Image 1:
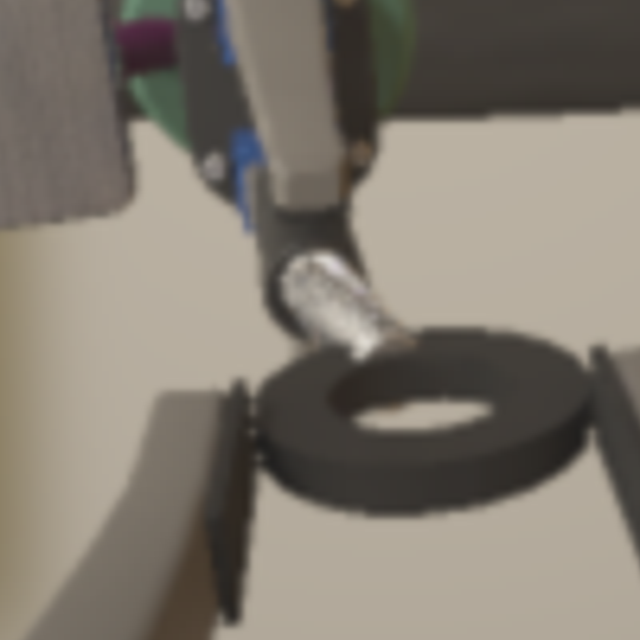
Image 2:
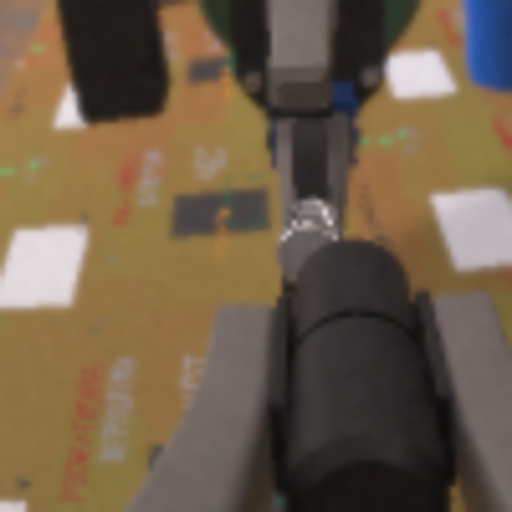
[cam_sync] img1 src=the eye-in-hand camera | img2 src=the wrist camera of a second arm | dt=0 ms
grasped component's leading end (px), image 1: [318, 284]

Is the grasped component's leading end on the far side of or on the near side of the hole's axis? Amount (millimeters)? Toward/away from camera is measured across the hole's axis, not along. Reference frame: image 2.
0 mm
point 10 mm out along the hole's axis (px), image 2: [349, 259]
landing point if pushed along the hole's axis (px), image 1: [311, 254]

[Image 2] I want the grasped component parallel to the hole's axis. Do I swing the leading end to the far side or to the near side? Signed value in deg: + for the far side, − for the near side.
10

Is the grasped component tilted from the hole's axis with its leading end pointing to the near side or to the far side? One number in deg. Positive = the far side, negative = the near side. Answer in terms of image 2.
-10

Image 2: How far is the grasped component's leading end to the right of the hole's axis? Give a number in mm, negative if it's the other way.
-5

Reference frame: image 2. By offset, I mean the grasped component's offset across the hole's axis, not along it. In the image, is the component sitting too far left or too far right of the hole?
Left
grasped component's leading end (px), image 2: [308, 256]
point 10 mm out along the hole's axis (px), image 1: [322, 322]
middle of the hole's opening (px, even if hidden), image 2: [352, 290]
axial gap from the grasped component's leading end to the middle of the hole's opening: 11 mm
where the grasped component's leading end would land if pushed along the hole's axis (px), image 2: [307, 291]
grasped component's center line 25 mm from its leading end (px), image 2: [312, 224]
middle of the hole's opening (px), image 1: [316, 293]
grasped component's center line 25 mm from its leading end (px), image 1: [381, 363]

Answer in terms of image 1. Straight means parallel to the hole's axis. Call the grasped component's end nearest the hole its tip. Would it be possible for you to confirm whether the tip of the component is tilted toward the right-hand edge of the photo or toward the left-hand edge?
It is tilted toward the left-hand edge.

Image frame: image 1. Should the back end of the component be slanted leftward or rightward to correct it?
It should be slanted leftward.

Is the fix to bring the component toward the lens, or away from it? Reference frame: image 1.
Away from the lens, 5 mm.
